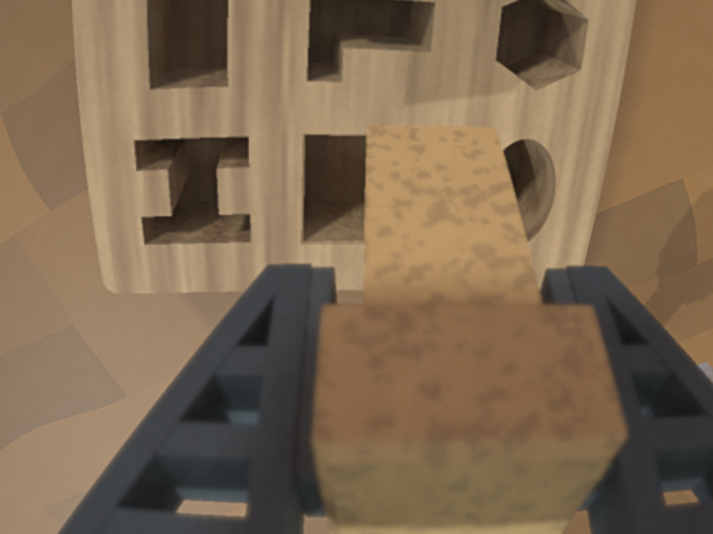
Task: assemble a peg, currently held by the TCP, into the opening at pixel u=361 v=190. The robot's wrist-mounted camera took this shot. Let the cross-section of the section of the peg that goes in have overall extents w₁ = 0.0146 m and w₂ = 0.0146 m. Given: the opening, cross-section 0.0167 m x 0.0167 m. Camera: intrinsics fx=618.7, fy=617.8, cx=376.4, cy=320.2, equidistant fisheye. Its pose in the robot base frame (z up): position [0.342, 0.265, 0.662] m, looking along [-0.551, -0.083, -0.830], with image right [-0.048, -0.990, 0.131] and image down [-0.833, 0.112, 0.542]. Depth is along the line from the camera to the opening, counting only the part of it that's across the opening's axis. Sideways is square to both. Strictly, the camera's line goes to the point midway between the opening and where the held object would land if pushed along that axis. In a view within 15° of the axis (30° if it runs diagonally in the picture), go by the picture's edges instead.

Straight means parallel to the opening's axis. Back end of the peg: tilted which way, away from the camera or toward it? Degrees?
Away from the camera, 12°

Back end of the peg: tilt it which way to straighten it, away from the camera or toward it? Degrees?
Toward the camera, 12°

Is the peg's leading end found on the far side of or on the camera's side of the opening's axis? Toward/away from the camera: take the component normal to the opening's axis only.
Camera's side

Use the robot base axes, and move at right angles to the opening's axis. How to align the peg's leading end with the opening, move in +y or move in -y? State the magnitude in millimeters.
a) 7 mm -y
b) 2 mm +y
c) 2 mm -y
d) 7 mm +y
d

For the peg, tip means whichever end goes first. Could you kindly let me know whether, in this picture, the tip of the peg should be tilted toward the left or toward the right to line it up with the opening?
The tip should be tilted toward the left.

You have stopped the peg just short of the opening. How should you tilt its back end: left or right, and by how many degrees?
Right, 13°

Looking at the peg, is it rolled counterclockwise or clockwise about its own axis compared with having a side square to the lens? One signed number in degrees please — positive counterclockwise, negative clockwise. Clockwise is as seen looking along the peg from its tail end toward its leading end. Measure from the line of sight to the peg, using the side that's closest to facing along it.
-8

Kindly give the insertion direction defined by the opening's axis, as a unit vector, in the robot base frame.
[0.00, 0.00, -1.00]

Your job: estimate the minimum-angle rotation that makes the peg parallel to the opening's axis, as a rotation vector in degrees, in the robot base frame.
[8, 16, 0]

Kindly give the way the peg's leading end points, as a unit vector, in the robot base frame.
[0.27, -0.14, -0.95]

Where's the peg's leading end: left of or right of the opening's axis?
Right

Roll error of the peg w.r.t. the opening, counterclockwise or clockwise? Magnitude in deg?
Counterclockwise, 5°

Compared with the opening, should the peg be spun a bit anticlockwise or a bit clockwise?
clockwise
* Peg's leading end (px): (428, 177)
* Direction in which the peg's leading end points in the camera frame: [0.00, -0.76, 0.65]
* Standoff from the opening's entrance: 15 mm
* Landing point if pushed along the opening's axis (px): (406, 141)
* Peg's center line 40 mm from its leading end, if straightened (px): (551, 389)
